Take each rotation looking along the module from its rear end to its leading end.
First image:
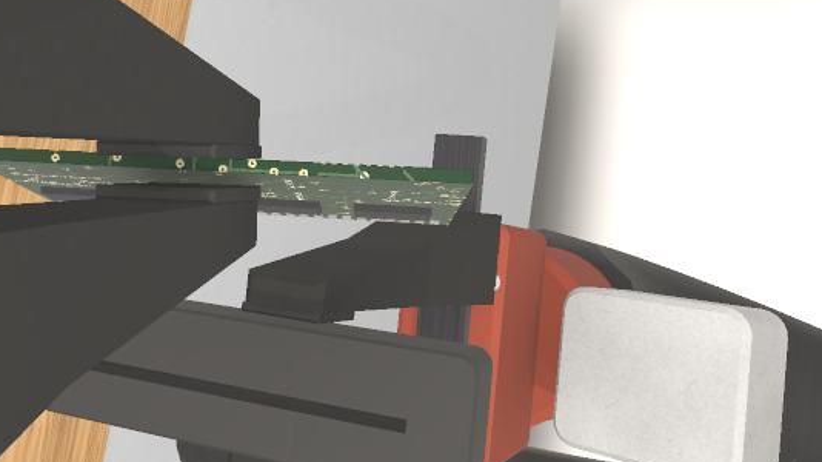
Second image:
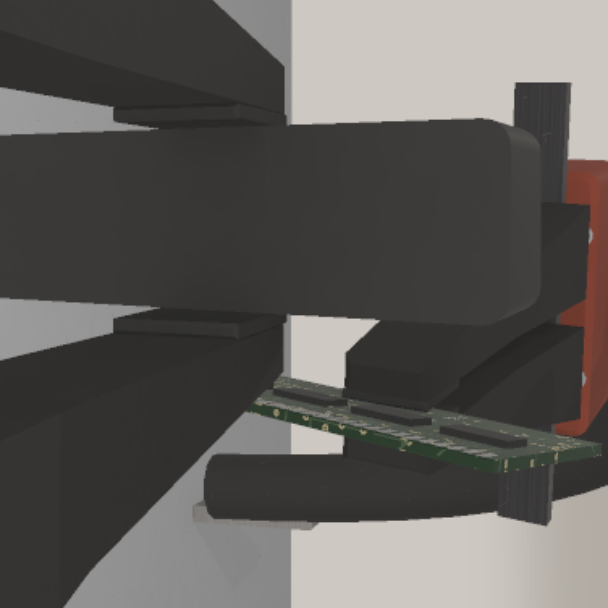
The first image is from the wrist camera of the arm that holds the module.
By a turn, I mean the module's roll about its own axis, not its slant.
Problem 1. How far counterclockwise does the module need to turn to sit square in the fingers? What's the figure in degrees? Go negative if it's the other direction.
1
